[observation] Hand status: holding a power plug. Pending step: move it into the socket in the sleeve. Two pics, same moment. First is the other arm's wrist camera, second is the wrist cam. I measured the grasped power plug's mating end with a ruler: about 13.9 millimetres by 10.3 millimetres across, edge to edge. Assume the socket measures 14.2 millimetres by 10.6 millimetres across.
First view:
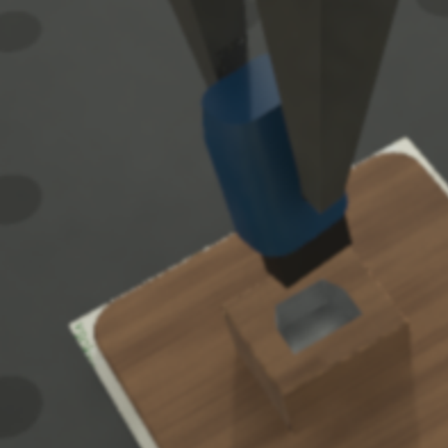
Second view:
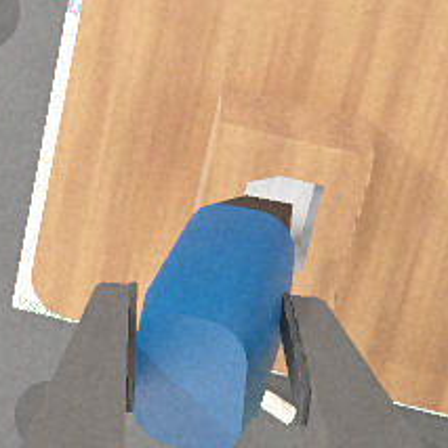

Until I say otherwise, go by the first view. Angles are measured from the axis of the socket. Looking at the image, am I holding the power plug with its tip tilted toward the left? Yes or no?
No
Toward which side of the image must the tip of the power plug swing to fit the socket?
Left
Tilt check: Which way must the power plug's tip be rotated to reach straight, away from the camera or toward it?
The tip must be rotated 11° away from the camera.
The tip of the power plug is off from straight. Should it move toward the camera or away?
away
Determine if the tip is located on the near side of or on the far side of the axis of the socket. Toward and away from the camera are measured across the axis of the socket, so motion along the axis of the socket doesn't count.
Far side
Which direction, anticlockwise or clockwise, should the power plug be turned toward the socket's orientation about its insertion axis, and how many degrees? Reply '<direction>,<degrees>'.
clockwise,8
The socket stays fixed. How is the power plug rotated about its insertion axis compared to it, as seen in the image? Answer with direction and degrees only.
counterclockwise 8 degrees
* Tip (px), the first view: (302, 252)
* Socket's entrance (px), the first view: (313, 312)
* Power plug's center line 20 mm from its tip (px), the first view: (276, 160)
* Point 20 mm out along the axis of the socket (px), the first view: (299, 246)
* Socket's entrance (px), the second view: (276, 221)
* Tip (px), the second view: (249, 244)
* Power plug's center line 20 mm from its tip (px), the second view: (216, 319)
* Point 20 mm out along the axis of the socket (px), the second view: (280, 298)
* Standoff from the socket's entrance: 11.6 mm
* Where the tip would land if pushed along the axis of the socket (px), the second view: (249, 203)
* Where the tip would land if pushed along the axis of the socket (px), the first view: (310, 290)
